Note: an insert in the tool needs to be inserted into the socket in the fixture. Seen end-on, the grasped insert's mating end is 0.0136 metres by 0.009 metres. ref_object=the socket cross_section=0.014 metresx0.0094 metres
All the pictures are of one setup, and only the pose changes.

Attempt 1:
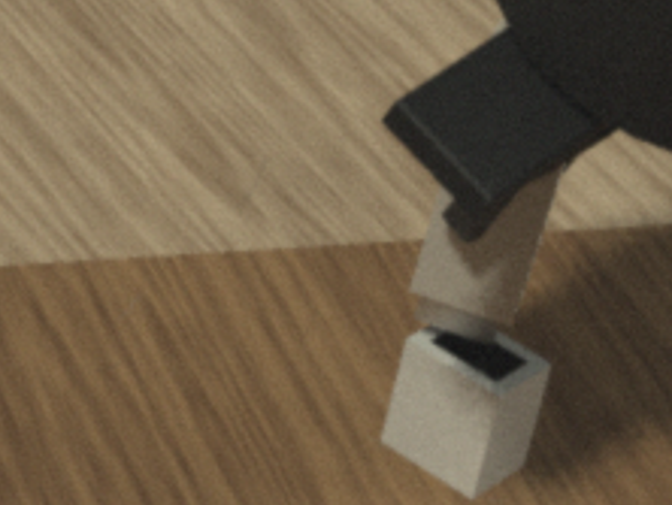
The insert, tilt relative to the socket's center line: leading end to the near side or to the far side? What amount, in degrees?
9.3 degrees to the far side
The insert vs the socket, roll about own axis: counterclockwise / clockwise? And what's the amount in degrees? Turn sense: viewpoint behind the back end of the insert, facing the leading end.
23.9 degrees counterclockwise
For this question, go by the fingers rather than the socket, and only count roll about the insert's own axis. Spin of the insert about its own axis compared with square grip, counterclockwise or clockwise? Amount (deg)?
23.9 degrees counterclockwise
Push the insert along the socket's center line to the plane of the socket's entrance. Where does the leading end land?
(454,335)
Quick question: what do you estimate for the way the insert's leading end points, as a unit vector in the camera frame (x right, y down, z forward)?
[-0.10, 0.74, 0.66]

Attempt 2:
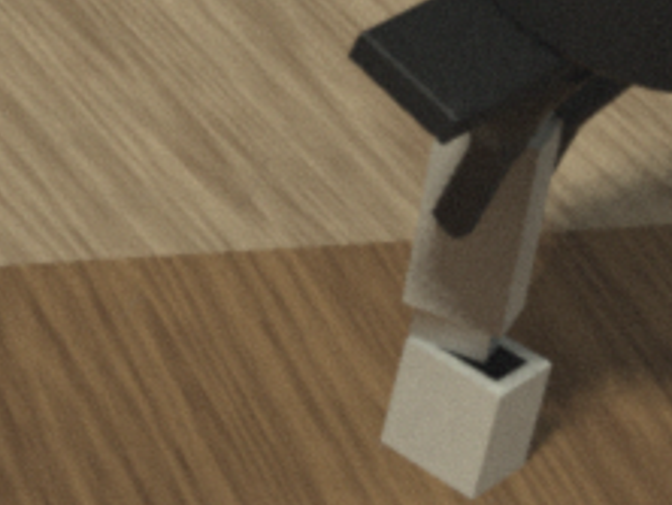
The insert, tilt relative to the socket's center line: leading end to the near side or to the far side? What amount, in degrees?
0.9 degrees to the far side
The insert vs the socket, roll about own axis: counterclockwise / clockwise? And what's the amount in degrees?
15.0 degrees counterclockwise
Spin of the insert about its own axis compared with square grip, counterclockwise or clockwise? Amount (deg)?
17.0 degrees counterclockwise
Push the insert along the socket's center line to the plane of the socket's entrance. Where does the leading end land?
(455,339)
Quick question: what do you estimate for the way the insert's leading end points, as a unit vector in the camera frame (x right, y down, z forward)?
[-0.07, 0.84, 0.53]

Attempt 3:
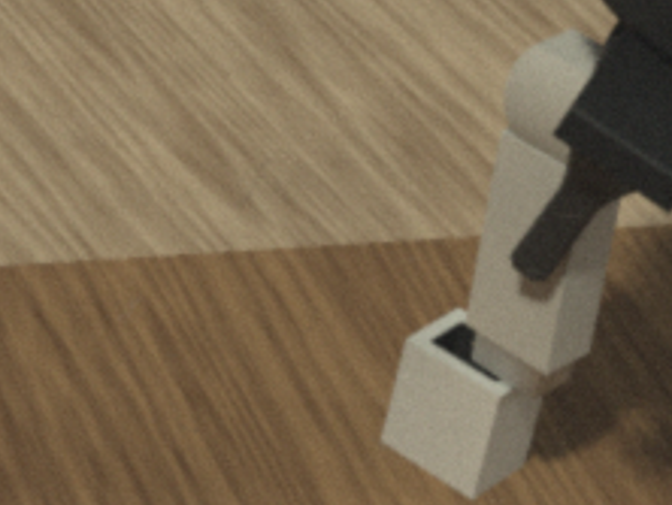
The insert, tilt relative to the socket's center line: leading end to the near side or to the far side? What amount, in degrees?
0.7 degrees to the near side
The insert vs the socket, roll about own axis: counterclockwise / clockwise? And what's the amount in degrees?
5.6 degrees clockwise
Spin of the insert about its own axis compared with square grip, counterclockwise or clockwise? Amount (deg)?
23.3 degrees clockwise
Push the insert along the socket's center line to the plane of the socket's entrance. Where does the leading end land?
(518,376)
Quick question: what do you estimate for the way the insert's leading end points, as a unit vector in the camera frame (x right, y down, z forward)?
[-0.06, 0.86, 0.50]

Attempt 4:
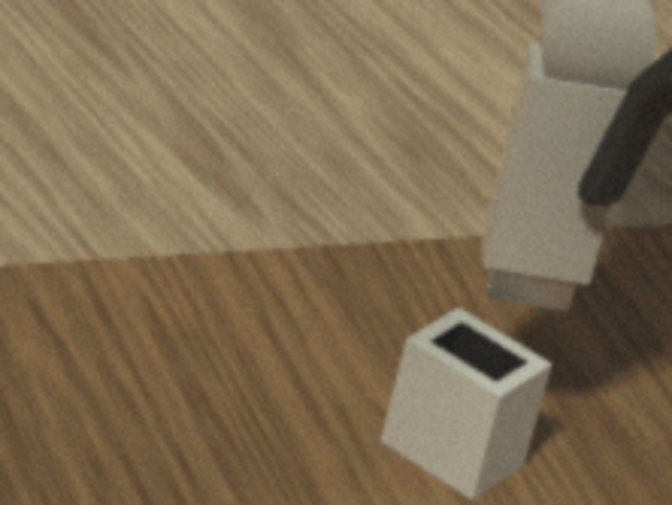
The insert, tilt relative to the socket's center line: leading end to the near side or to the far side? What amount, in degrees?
0.5 degrees to the far side
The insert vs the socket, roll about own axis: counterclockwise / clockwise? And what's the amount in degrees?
36.8 degrees counterclockwise
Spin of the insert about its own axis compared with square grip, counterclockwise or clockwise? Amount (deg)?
30.3 degrees clockwise
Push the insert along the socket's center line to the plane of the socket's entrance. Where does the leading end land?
(515,331)
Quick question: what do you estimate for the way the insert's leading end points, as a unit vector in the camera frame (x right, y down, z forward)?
[-0.11, 0.84, 0.53]

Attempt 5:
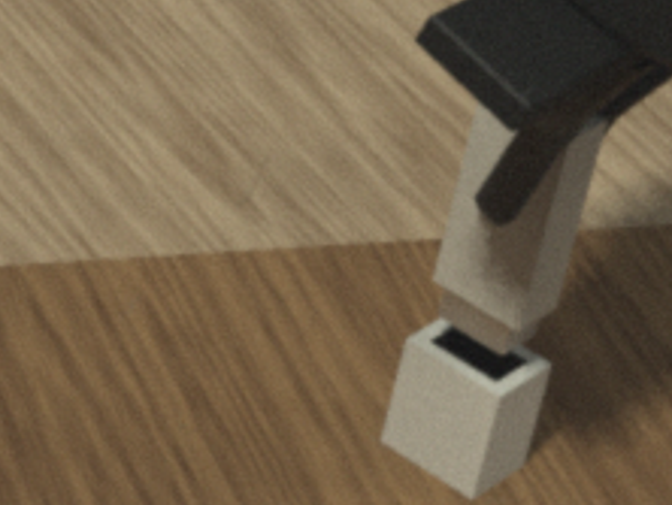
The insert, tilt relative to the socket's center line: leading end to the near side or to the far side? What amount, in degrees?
0.0 degrees
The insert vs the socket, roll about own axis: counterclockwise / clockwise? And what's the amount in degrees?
0.0 degrees
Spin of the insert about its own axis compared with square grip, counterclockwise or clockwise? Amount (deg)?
0.0 degrees
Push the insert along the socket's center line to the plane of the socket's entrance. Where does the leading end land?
(478,351)
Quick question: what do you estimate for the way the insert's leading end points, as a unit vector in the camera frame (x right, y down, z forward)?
[-0.11, 0.84, 0.53]

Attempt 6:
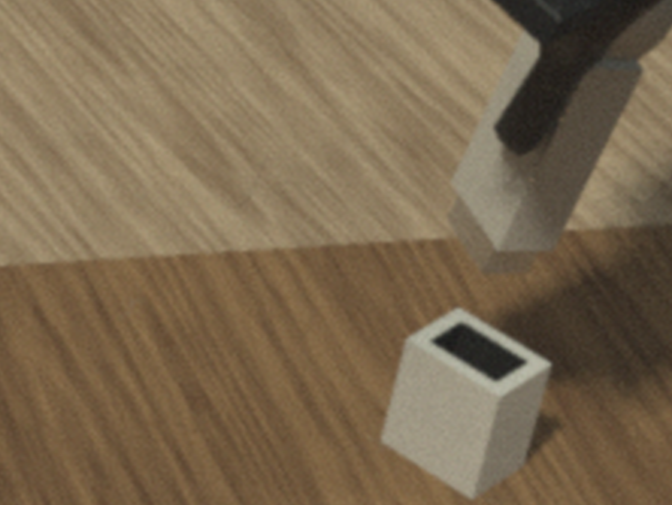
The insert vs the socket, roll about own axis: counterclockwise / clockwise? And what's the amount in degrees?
26.1 degrees clockwise
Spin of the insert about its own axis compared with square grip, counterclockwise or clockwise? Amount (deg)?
26.5 degrees clockwise
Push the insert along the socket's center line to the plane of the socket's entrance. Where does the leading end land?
(463,334)
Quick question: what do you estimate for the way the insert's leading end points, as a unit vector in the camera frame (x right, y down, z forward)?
[-0.27, 0.80, 0.54]

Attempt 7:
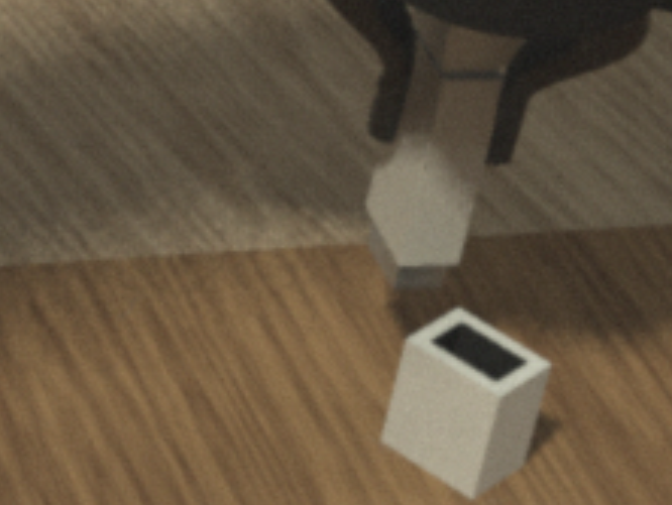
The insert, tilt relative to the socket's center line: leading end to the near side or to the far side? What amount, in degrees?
0.0 degrees
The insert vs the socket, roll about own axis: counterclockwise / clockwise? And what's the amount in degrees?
33.5 degrees clockwise
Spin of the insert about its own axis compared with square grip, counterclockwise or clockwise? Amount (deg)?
23.1 degrees counterclockwise
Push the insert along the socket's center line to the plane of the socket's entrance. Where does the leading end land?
(403,267)
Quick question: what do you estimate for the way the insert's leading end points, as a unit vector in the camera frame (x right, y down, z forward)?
[-0.11, 0.84, 0.53]
